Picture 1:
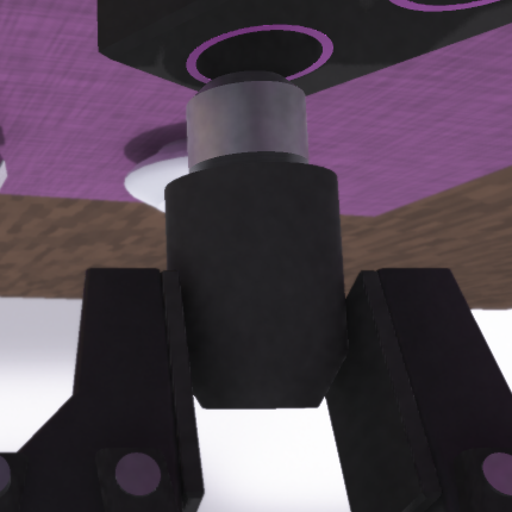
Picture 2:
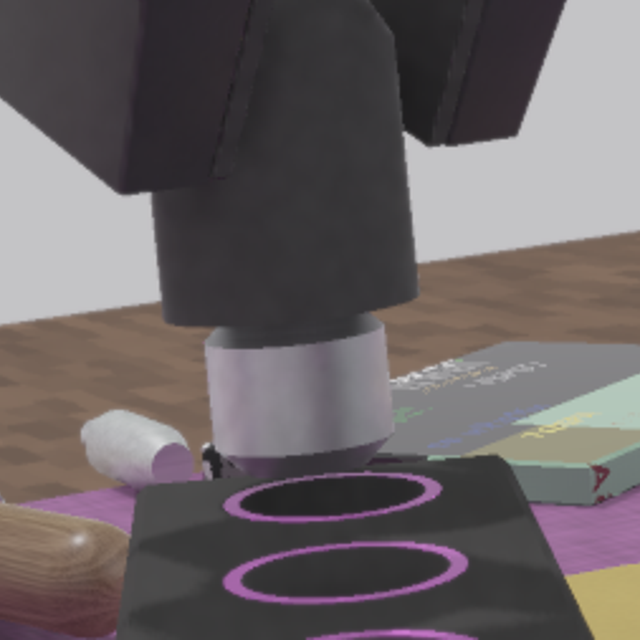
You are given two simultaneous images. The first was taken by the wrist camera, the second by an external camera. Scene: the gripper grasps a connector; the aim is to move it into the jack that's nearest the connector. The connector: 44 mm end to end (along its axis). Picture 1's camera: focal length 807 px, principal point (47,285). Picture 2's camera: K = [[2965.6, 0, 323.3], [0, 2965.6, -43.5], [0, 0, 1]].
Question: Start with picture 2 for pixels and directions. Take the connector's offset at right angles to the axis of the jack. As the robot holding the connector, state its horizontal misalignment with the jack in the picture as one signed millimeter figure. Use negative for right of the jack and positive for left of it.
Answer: +2.0 mm
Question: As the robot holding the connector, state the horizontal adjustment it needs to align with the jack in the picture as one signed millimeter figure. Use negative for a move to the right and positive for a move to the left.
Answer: -2.0 mm
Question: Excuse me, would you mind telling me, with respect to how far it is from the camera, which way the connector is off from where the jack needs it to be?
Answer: Too far from the camera
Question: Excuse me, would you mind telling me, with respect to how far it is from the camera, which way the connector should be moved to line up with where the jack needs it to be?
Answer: Nearer the camera
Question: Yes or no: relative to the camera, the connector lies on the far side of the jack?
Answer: Yes
